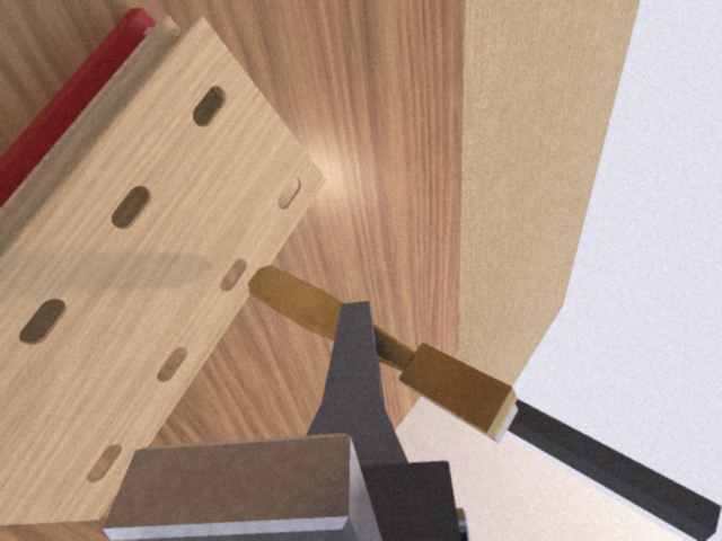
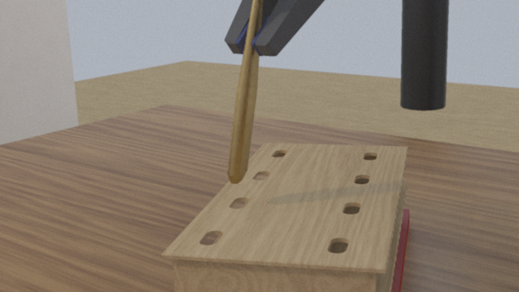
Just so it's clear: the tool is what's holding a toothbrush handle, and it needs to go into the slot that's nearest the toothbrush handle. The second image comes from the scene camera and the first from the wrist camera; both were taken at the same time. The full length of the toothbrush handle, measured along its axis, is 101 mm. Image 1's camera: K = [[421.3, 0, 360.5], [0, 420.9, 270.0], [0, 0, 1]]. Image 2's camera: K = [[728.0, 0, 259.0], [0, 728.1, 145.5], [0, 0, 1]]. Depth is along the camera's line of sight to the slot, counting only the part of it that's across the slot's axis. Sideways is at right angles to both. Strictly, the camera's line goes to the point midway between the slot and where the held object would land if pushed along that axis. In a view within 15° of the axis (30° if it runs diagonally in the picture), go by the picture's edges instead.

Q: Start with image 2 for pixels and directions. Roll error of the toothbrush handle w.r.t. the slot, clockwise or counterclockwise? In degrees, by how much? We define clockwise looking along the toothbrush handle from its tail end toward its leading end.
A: 6° clockwise
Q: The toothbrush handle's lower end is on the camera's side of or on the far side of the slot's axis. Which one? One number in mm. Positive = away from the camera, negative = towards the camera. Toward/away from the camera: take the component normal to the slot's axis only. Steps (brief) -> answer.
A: Image 2: leading end at [236, 181], slot at [239, 203]
Image 1: leading end at [256, 277], slot at [233, 275]
Let g be the gap along the axis, d the offset away from image 2's camera, and s the offset to the right in image 2
s ≈ -1.0 mm
In image 2 it looks 9.0 mm out along the axis: 0.95 g + 0.33 d = 9.0
In image 1 it looks -3.4 mm across the axis (down is positive): 0.97 d + 0.24 s = -3.4
Solving: g = 10.6 mm, d = -3.3 mm
Answer: -3.3
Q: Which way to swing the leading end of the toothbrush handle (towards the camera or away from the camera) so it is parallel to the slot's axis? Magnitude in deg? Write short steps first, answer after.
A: If it were straight, the toothbrush handle would be seen about 73° from end-on
It's seen about 71° from end-on
Its tail end leans 73 - 71 = 2° towards the camera, so its leading end points away from the camera
Answer: 2° towards
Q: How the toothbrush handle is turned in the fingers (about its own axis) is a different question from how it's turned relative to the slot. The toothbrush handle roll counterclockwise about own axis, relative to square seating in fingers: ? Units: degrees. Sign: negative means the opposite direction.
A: 20
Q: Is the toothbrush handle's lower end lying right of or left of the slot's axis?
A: Left
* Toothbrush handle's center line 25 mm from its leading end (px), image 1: [295, 299]
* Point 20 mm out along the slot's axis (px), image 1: [267, 294]
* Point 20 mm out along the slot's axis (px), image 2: [237, 156]
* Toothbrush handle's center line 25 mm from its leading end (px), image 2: [243, 122]
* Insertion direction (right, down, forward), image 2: [0.04, 0.97, 0.25]
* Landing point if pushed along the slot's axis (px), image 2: [237, 205]
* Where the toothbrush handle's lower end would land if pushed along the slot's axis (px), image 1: [239, 267]
